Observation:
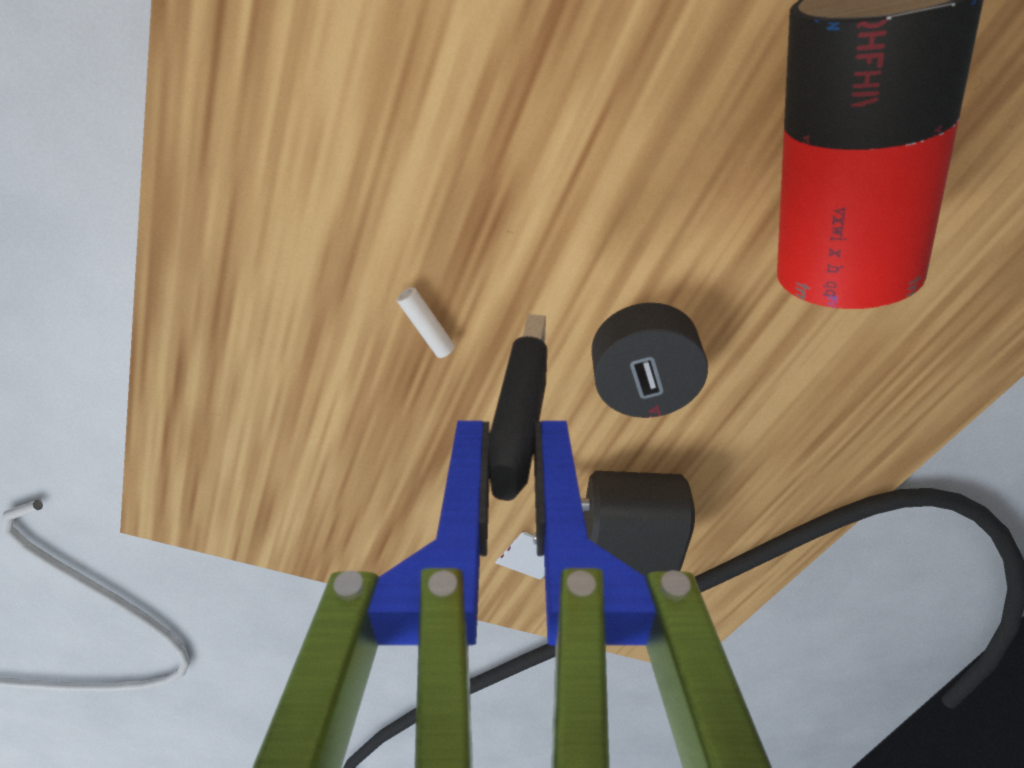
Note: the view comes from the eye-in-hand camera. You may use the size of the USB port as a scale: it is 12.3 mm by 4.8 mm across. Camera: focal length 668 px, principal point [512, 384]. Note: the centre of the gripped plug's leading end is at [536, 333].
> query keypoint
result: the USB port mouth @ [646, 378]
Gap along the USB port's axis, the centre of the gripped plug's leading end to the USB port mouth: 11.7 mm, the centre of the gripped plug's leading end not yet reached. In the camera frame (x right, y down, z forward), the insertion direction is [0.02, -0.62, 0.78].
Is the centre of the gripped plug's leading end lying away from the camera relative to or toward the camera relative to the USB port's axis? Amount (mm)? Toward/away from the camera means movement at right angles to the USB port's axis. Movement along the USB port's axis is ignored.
toward, 28.1 mm
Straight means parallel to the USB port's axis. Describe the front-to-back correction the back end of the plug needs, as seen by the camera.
Leaning toward the camera
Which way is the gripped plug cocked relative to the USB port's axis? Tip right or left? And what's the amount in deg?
right, 8°
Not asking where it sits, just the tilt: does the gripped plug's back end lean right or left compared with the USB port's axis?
left
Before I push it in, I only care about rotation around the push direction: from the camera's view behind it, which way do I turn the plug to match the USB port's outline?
Counterclockwise
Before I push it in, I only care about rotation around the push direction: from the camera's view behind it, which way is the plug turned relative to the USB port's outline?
Clockwise
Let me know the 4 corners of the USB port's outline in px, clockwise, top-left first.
[633, 364], [650, 359], [659, 391], [643, 396]
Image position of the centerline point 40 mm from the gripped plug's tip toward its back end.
[510, 450]
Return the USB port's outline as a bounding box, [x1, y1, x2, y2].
[633, 359, 659, 396]
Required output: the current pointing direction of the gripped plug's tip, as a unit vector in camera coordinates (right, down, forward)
[0.16, -0.66, 0.74]
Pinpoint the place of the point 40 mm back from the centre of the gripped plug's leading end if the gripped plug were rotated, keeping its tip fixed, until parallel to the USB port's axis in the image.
[538, 445]
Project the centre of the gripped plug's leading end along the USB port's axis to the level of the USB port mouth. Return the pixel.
[536, 308]
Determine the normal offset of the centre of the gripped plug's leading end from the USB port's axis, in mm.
39.2 mm
